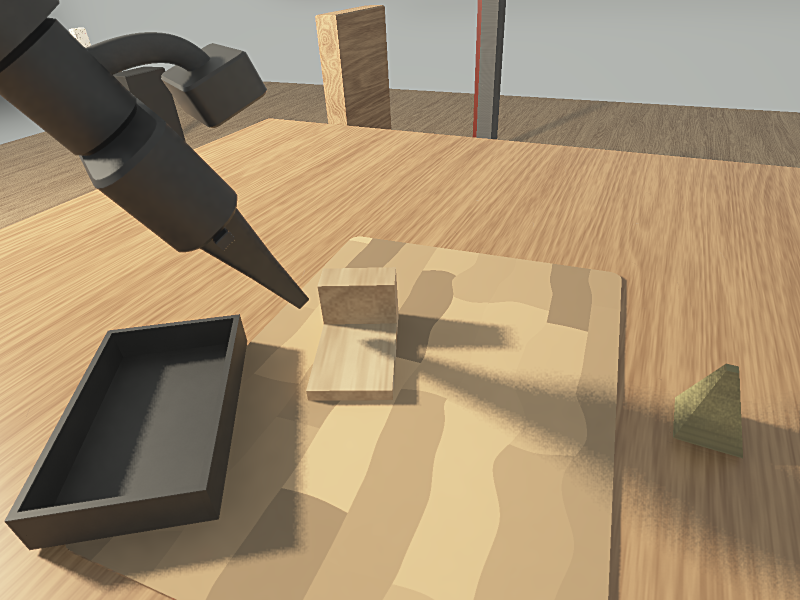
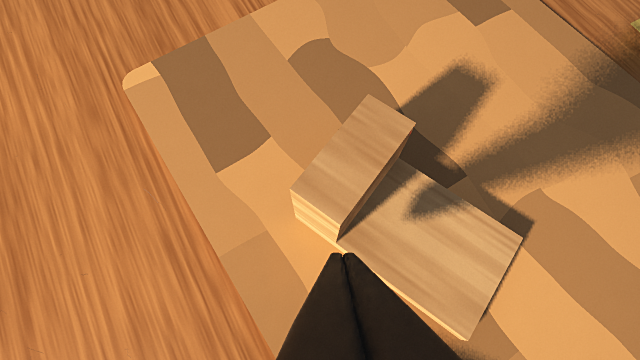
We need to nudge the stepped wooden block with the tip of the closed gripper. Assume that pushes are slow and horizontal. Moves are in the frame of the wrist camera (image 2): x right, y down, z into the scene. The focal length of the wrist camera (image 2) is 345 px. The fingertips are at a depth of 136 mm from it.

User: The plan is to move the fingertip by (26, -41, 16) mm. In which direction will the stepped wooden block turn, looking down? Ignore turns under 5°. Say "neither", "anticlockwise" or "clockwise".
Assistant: neither

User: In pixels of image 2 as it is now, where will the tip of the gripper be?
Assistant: (399, 162)

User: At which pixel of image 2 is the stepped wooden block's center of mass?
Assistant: (379, 199)

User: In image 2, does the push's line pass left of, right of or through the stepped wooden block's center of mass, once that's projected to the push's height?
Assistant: Through it

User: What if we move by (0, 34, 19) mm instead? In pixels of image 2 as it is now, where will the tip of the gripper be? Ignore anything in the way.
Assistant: (339, 327)

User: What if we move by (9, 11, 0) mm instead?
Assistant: (366, 291)

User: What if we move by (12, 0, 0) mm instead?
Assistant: (371, 264)

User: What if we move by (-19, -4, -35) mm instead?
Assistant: (284, 279)

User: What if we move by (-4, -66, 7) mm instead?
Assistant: (332, 100)
